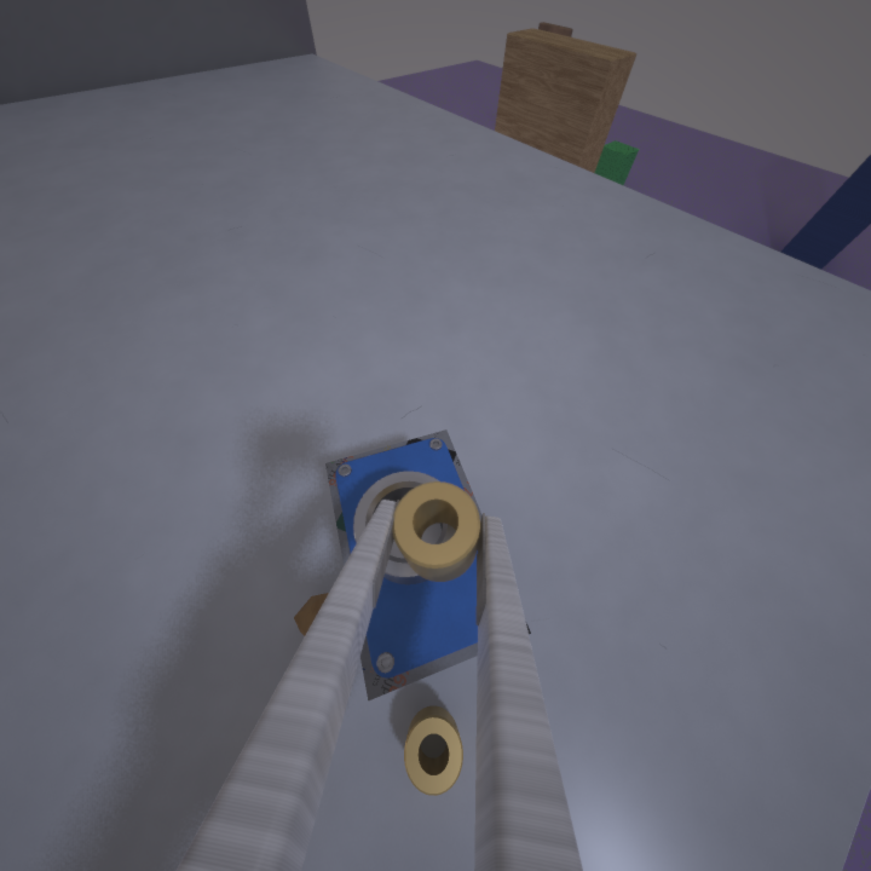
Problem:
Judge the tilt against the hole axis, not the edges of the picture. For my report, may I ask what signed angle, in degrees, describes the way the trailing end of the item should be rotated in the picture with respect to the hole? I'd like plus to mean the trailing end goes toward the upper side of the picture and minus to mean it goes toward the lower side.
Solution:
-2°

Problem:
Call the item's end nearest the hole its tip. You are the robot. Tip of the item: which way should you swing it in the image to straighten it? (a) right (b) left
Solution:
b

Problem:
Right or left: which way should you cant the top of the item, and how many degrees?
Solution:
Right, 5 degrees

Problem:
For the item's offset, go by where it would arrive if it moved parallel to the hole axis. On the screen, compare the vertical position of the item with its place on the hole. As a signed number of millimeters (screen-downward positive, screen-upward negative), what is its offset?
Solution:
+9.7 mm

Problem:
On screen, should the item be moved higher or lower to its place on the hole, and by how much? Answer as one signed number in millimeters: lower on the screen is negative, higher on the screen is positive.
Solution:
+9.7 mm

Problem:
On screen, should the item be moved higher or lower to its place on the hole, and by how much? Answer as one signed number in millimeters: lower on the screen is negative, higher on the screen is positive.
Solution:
+9.7 mm

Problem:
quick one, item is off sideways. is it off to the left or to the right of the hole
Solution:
to the right

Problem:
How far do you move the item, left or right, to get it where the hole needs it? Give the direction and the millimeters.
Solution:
13.3 mm left
